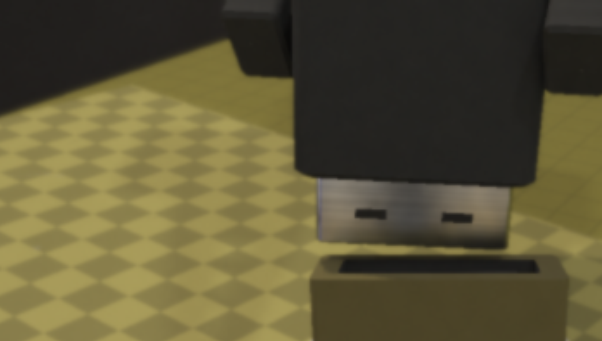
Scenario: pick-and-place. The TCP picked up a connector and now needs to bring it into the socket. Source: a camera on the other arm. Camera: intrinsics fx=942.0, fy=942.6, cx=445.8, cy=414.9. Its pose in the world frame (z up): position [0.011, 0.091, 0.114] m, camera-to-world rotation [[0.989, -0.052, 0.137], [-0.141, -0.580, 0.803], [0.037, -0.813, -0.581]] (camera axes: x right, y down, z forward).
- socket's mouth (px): [439, 266]
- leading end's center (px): [412, 237]
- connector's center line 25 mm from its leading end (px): [422, 11]
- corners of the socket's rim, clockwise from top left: [343, 259], [534, 259], [541, 273], [337, 273]
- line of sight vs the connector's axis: 73°
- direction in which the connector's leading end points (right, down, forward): [-0.06, 0.89, 0.46]
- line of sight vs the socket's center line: 78°
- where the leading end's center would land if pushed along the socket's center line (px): [412, 255]
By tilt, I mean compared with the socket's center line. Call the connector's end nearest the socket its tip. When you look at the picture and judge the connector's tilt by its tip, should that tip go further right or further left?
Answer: The tip should go further right.
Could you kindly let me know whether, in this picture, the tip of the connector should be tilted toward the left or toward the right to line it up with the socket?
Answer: The tip should be tilted toward the right.
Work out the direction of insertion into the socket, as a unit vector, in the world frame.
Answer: [0.00, -0.25, -0.97]
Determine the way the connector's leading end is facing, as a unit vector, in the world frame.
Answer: [-0.04, -0.14, -0.99]
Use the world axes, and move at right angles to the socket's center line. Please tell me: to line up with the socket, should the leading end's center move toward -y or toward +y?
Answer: -y
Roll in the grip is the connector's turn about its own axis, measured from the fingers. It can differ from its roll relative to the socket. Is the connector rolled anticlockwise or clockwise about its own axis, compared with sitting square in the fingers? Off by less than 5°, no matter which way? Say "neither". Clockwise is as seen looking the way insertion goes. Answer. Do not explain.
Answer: anticlockwise
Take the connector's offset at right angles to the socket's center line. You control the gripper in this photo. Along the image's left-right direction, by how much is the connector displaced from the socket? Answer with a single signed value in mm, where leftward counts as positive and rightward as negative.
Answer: +3.1 mm
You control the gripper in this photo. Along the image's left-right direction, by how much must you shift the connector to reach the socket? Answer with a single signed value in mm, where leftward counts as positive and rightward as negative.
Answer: -3.1 mm
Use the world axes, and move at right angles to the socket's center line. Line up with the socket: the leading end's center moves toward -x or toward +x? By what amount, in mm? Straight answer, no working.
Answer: +x, 2.4 mm
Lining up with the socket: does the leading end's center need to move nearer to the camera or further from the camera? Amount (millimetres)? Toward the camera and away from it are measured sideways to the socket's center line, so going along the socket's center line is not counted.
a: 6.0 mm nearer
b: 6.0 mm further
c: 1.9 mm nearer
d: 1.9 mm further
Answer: a
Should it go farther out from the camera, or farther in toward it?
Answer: Farther in toward the camera, 6.0 mm.
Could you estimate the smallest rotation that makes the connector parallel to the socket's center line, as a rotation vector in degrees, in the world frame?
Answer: [-6, -2, 1]
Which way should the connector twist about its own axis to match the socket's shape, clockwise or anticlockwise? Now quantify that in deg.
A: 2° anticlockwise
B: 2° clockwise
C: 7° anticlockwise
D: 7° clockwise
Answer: B
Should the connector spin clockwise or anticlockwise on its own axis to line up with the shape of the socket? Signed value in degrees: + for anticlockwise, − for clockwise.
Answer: -2
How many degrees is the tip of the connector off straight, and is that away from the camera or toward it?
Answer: 6°, away from the camera
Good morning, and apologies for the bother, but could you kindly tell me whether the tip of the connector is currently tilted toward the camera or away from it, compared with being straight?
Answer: Away
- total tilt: 7°
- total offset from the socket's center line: 6.8 mm
